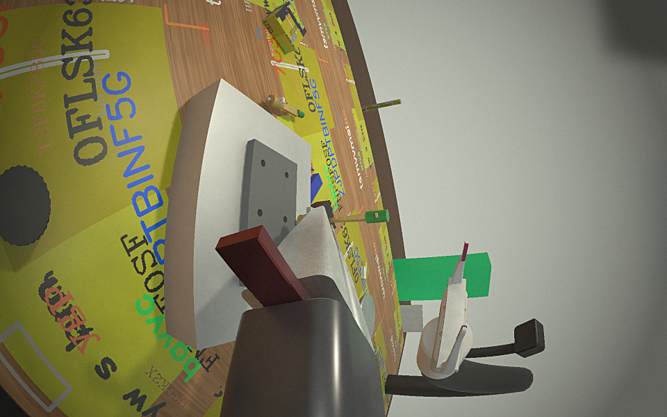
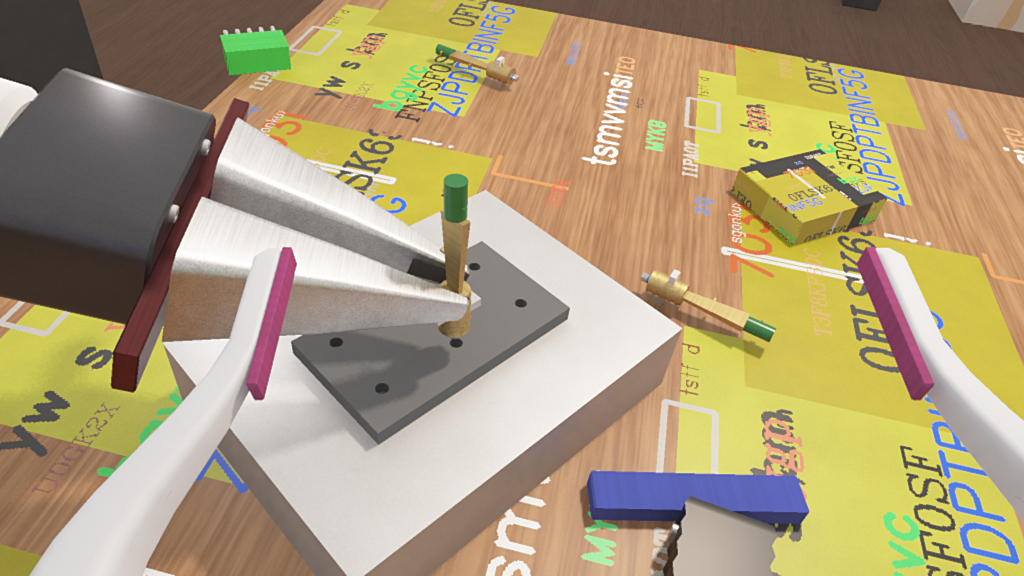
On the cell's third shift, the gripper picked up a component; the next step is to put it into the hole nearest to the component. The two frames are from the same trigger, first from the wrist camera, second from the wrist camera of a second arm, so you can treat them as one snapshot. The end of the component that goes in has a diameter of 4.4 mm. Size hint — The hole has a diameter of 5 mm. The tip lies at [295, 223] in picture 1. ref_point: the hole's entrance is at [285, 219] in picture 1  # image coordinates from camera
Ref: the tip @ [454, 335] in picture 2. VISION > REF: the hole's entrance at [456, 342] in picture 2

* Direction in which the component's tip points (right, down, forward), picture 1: [-0.89, 0.09, 0.45]
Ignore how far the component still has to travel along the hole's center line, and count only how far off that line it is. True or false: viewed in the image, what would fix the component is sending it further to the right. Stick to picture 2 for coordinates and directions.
True
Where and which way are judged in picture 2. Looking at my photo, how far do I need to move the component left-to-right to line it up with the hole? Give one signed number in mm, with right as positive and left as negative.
+1.0 mm
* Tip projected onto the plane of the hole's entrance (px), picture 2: [453, 350]
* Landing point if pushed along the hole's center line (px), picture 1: [286, 224]
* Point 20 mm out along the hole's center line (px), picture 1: [308, 217]
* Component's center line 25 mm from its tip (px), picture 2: [454, 284]
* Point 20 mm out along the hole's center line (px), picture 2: [458, 305]
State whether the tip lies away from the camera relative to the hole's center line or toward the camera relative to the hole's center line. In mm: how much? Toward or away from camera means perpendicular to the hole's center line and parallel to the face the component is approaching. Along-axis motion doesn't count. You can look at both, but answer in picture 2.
Toward, 3.7 mm
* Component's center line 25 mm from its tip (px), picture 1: [326, 220]
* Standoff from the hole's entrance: 8.2 mm
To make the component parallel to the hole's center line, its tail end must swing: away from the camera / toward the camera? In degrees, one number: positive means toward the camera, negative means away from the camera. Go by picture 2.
1
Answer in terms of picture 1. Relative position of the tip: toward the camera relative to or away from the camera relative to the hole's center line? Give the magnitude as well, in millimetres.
Away, 1.3 mm
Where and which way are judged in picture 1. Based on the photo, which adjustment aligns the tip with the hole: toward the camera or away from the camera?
Toward
